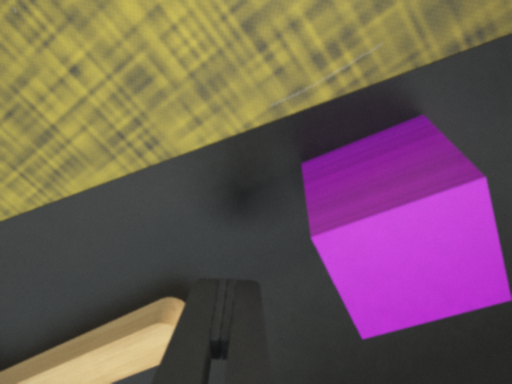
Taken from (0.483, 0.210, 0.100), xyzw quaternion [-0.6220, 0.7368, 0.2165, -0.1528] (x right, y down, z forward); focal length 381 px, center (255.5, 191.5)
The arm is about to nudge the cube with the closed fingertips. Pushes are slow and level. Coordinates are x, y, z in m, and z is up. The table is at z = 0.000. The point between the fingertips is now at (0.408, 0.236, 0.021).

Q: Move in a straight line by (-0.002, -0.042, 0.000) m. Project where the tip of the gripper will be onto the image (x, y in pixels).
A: (380, 277)

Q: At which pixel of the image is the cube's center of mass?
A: (393, 223)

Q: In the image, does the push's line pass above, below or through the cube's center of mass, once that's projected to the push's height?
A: Below it

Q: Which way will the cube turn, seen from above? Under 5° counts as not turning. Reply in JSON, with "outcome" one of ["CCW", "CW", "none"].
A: {"outcome": "CCW"}

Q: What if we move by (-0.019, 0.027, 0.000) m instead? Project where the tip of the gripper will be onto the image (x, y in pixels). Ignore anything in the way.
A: (158, 339)

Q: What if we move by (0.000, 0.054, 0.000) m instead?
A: (55, 305)

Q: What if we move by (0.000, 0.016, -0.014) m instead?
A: (184, 261)
